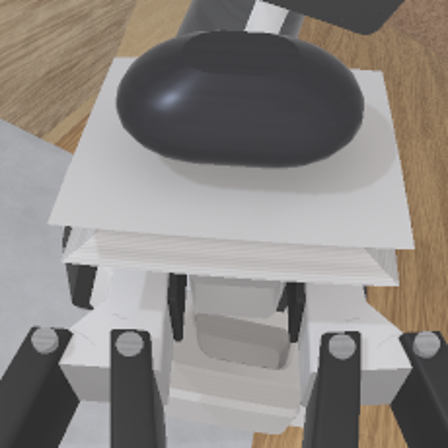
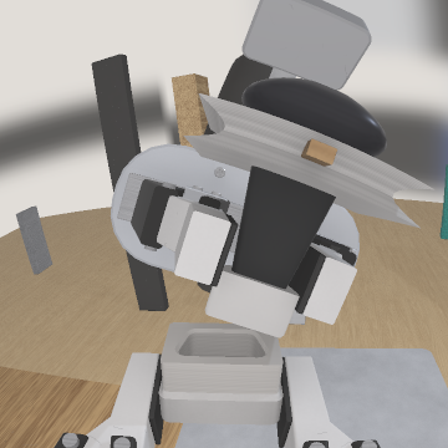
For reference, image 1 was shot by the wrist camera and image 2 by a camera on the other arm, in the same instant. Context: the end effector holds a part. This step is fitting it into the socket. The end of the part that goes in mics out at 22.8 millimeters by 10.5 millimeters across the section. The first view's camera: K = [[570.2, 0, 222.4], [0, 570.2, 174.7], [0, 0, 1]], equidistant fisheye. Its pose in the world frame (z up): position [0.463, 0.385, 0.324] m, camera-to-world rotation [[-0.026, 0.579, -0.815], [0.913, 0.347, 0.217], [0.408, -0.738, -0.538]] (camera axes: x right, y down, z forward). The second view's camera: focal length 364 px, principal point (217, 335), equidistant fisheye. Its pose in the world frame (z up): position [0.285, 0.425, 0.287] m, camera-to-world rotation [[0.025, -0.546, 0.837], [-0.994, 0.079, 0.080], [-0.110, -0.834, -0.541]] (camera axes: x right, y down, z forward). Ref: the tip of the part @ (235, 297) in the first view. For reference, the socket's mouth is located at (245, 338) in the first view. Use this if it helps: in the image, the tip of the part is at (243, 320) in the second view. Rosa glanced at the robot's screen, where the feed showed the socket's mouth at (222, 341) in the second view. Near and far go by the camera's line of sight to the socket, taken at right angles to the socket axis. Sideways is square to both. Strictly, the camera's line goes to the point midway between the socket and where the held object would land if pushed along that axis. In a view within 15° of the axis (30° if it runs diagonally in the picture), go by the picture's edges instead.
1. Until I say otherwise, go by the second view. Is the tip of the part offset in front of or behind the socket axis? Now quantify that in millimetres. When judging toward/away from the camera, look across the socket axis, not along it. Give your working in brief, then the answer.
The second view: leading end at (243, 320), socket at (222, 341)
The first view: leading end at (235, 297), socket at (245, 338)
Let g be the gap along the axis, d the offset away from the second view's camera, and s the offset to the right in the second view
s ≈ 6.0 mm
In the second view it looks 6.2 mm out along the axis: 0.84 g + 0.55 d - 0.02 s = 6.2
In the first view it looks 7.2 mm out along the axis: 0.66 g - 0.7 d - 0.27 s = 7.2
Solving: g = 9.8 mm, d = -3.4 mm
So: 3.4 mm in front

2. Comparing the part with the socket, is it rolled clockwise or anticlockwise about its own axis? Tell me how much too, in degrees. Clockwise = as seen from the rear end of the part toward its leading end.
2 deg clockwise

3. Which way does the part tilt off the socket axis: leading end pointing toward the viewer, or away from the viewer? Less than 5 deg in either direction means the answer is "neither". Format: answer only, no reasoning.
toward

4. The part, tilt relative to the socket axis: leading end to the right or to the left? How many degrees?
17 deg left
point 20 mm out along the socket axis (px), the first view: (275, 286)
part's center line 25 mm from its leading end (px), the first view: (237, 230)
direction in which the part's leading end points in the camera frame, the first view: [0.00, 0.70, 0.71]
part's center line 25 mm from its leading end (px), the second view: (274, 236)
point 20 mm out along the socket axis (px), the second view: (223, 281)
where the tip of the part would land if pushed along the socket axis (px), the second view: (241, 349)
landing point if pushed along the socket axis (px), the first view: (223, 322)

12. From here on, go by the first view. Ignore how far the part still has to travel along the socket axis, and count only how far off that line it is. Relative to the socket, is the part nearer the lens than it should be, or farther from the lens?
Farther

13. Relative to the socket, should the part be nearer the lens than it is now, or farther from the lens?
Nearer

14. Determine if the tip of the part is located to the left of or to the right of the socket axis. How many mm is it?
6.7 mm left

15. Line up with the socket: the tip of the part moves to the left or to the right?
right
